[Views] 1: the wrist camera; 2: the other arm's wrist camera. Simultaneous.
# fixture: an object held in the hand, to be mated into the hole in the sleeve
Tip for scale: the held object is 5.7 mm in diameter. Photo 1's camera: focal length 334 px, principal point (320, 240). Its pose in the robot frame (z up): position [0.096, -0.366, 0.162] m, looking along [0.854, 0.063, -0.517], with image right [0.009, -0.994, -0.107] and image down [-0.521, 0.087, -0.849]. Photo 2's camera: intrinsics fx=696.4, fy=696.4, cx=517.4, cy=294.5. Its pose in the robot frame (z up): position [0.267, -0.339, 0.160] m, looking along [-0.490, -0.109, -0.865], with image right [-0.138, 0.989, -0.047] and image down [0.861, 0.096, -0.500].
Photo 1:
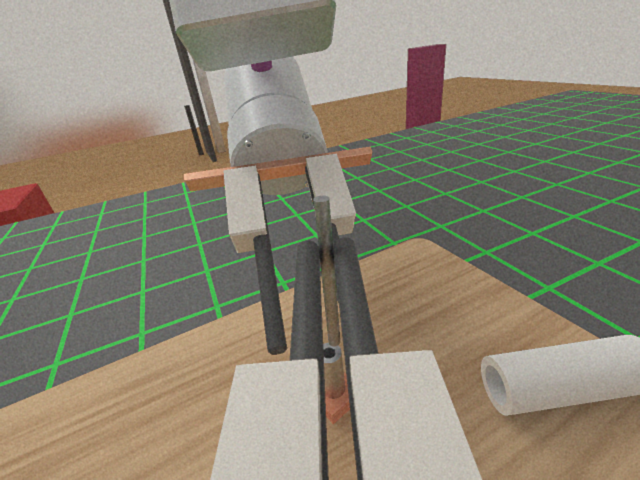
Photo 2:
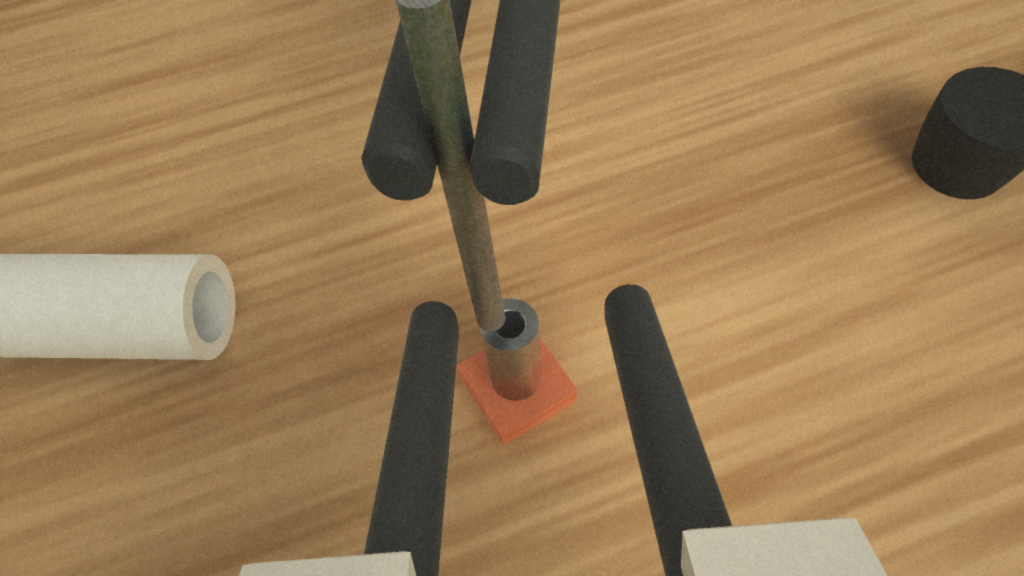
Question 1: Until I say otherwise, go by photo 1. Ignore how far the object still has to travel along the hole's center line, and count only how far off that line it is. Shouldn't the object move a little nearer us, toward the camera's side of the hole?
Yes

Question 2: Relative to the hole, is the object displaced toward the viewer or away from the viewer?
Away from the viewer

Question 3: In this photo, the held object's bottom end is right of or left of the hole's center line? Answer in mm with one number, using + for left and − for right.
-3.3

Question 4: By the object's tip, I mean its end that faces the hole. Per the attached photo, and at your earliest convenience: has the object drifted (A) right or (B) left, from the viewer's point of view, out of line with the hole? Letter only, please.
A

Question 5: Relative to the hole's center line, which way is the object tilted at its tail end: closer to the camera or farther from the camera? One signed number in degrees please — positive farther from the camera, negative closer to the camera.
0

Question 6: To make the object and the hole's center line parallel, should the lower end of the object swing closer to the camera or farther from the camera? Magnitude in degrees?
0 degrees

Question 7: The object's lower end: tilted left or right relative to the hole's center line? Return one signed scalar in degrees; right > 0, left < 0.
-1
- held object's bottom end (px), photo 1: (334, 341)
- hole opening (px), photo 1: (328, 352)
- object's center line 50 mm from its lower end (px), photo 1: (326, 253)
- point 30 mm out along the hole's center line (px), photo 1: (322, 305)
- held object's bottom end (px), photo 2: (491, 318)
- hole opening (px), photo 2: (509, 324)
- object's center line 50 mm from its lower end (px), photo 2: (453, 143)
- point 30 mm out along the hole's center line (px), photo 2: (499, 240)
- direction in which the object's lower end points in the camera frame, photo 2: [0.07, 0.50, 0.86]
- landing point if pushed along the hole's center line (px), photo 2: (493, 330)
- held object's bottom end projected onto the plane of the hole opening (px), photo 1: (335, 349)
